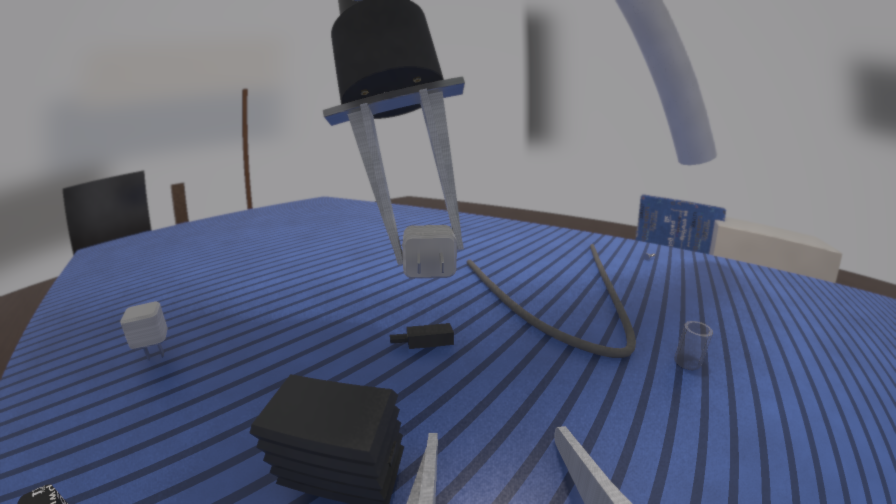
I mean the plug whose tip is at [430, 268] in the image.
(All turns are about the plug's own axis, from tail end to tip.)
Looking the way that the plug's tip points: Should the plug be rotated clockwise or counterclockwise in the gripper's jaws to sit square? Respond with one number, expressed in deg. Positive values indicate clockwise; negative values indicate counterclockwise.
+12.4
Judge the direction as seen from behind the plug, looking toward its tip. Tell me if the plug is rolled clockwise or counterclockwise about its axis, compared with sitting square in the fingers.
counterclockwise
